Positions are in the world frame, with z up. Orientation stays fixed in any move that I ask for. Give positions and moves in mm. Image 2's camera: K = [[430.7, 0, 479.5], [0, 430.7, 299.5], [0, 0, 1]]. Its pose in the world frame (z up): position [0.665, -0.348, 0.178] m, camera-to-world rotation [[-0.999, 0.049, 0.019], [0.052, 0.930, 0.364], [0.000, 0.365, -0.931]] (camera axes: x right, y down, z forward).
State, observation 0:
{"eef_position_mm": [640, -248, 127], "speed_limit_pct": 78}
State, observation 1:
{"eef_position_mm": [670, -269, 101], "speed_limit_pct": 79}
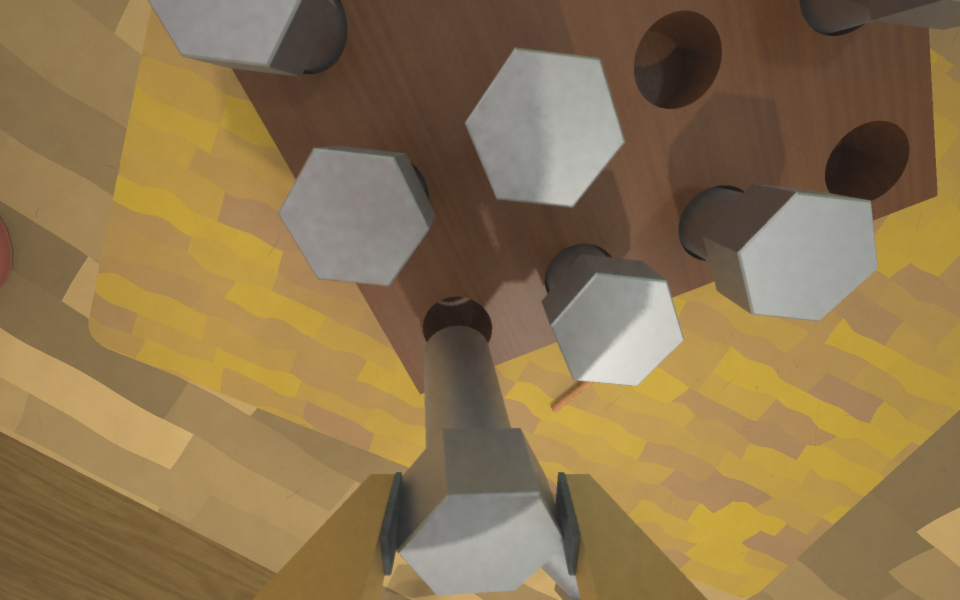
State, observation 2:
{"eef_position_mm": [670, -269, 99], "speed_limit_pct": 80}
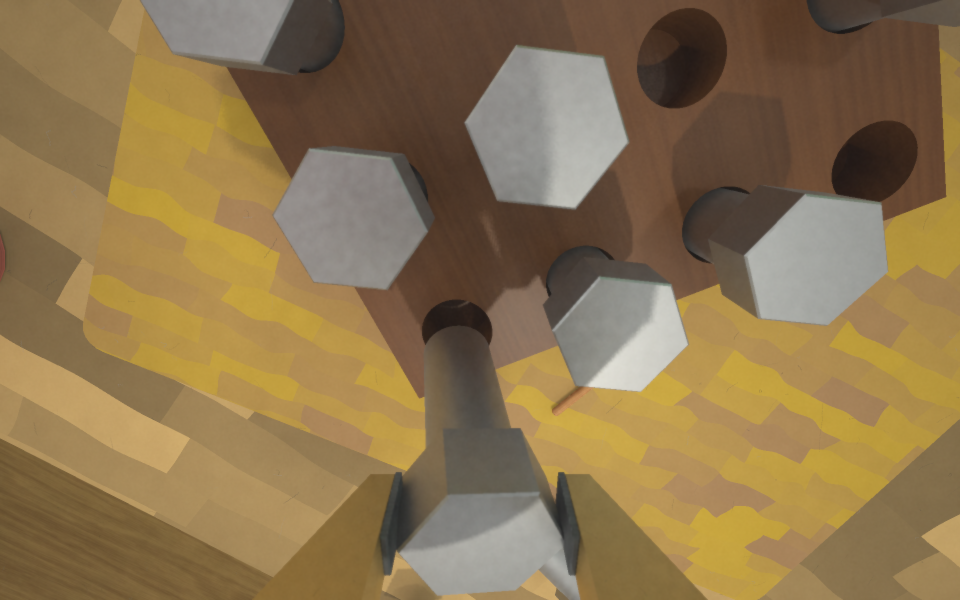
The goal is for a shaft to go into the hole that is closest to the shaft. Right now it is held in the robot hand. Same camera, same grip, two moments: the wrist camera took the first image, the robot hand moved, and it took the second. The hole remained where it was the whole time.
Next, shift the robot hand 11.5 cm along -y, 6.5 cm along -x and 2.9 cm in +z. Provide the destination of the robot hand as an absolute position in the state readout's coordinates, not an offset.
[605, -384, 128]

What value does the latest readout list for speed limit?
80%

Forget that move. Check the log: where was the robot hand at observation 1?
[670, -269, 101]
